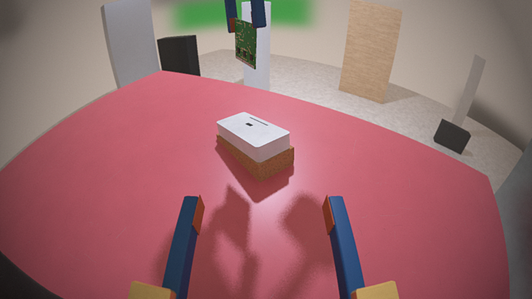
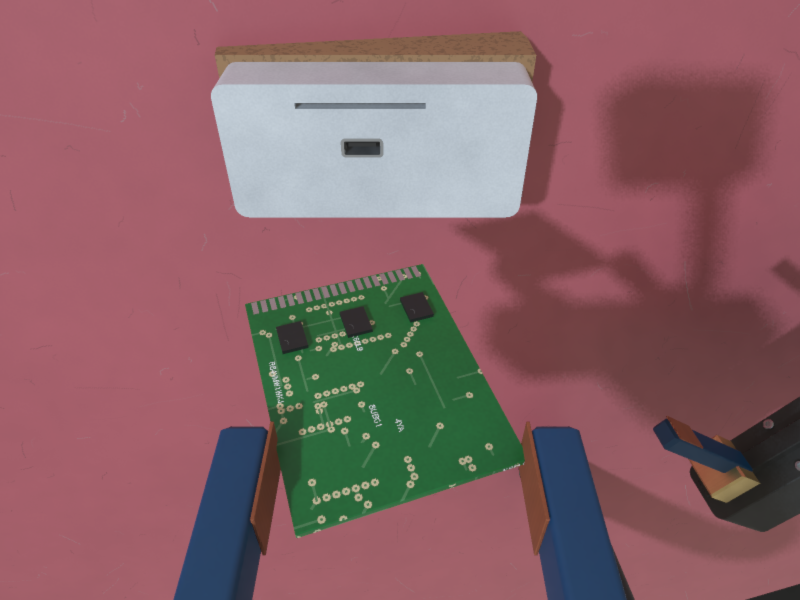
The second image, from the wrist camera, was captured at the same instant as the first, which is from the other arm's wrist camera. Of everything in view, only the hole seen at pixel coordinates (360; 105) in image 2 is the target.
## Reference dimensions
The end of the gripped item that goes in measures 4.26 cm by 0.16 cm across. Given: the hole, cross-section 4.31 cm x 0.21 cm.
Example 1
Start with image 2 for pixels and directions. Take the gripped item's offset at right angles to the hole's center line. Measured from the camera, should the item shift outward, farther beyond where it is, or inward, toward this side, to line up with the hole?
Inward
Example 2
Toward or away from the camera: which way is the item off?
Away from the camera
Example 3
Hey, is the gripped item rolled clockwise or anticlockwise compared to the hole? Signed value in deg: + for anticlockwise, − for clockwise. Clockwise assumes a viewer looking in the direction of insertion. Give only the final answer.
0
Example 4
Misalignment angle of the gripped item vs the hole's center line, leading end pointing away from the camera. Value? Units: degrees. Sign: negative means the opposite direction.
-2
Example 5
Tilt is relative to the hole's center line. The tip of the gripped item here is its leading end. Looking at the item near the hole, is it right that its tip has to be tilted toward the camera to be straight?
No
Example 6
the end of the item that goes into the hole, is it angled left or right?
left
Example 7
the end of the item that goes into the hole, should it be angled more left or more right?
right
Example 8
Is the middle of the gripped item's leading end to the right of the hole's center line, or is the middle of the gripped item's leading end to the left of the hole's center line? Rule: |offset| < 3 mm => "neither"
neither
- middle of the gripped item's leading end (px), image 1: [245, 63]
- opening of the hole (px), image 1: [258, 121]
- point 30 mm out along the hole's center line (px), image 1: [256, 100]
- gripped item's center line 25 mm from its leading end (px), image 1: [245, 44]
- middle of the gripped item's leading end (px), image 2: [337, 285]
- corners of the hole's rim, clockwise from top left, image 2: [294, 102], [425, 102], [425, 109], [295, 109]
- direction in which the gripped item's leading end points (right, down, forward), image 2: [-0.33, -0.69, 0.65]
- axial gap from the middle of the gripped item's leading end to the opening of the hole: 81 mm
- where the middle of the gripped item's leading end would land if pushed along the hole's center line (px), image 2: [356, 130]
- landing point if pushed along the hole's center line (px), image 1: [252, 122]
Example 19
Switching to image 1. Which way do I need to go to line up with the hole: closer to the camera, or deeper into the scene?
Deeper into the scene.
